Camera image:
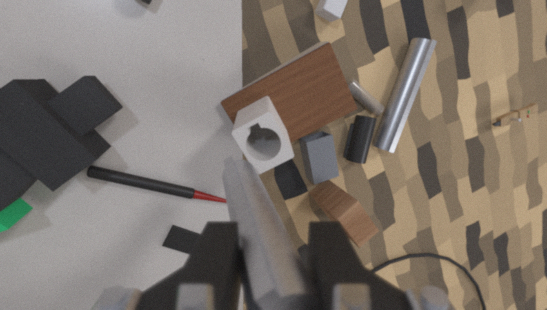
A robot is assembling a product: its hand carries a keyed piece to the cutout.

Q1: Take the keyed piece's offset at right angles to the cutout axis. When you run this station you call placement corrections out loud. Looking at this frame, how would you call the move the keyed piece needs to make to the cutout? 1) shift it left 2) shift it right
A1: 2
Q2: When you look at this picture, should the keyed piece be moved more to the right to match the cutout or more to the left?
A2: right
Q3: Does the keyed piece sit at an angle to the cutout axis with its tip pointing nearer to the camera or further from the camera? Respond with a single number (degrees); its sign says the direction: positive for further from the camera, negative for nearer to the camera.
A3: +5
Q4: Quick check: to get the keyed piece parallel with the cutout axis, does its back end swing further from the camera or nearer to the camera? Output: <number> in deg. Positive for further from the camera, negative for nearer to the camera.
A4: +5
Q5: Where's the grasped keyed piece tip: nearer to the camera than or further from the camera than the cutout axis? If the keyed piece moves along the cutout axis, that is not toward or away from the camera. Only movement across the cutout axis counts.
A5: Further
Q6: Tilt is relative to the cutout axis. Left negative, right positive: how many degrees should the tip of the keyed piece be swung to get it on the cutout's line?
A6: 10°
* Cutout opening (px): (263, 144)
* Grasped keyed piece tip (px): (239, 175)
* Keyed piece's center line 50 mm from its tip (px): (257, 229)
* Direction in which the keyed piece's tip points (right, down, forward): [-0.23, -0.30, 0.92]
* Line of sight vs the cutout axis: 20°
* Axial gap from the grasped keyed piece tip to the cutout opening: 20 mm
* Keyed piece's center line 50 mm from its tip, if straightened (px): (230, 241)
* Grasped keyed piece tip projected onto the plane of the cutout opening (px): (241, 159)
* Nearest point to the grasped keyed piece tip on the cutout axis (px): (264, 159)
